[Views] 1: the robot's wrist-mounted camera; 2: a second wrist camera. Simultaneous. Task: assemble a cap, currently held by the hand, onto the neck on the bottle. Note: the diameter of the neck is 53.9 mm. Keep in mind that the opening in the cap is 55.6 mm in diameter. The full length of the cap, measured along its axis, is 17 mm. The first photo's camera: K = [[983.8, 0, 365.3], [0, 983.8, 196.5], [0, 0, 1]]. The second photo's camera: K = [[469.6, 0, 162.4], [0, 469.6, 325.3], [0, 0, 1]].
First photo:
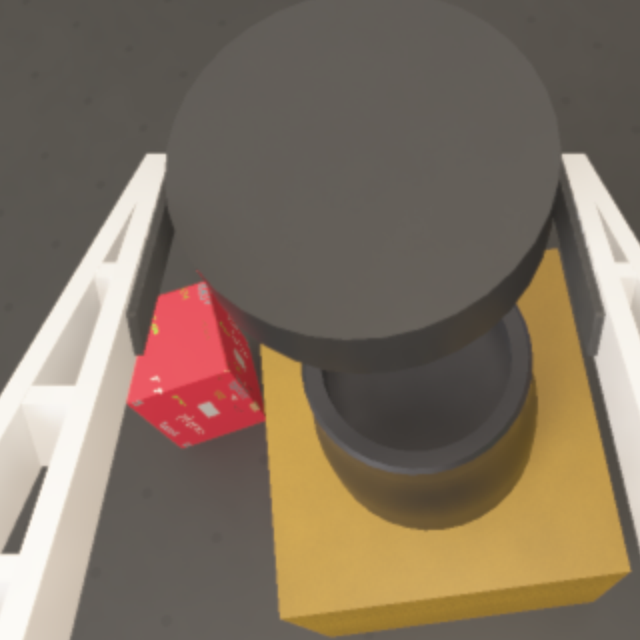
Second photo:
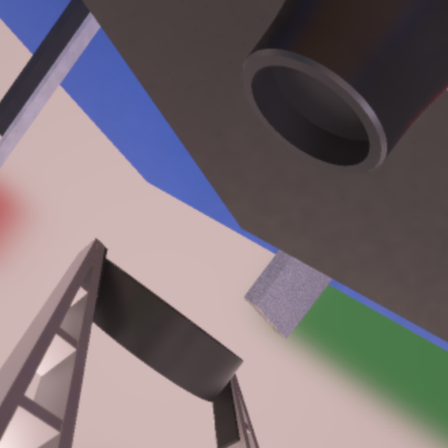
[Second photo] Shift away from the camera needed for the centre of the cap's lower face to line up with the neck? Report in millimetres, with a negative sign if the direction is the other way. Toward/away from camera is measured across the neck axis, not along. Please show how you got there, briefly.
The second photo: leading end at (171, 306), neck at (307, 119)
The first photo: leading end at (370, 198), neck at (415, 354)
Let g be the gap along the axis, d the offset away from the second photo's camera, and s the offset to the right in the second photo
s ≈ 0.9 mm
In the second photo it looks 68.7 mm out along the axis: 0.91 g + 0.43 d = 68.7
In the first photo it looks 26.5 mm out along the axis: 0.31 g + 0.91 d - 0.27 s = 26.5
Solving: g = 73.4 mm, d = 4.4 mm
So: -4.4
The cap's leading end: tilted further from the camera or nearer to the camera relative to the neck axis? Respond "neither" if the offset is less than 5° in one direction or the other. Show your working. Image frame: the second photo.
If it were straight, the cap would be seen about 90° from end-on
It's seen about 90° from end-on
Its rear end leans 90 - 90 = 0°
So: neither
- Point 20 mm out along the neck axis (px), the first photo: (409, 326)
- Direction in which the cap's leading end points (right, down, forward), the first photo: [0.11, 0.45, 0.89]
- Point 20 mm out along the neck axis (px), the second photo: (269, 171)
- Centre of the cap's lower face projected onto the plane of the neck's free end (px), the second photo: (306, 127)
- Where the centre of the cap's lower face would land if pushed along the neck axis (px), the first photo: (402, 339)
